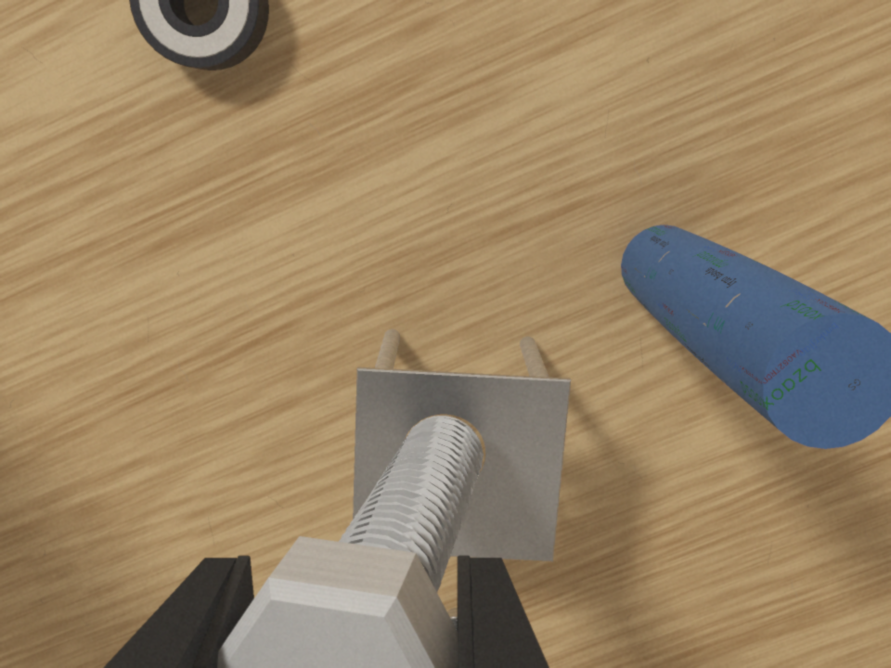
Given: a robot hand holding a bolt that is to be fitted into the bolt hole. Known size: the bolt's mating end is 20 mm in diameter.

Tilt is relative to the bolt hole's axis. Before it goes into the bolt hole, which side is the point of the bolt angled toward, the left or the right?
It's angled toward the right.
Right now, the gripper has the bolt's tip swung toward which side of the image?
Right
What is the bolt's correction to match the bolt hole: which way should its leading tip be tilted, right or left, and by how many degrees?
Left, 10 degrees
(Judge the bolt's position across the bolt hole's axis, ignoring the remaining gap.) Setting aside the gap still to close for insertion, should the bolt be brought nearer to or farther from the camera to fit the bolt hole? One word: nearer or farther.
farther
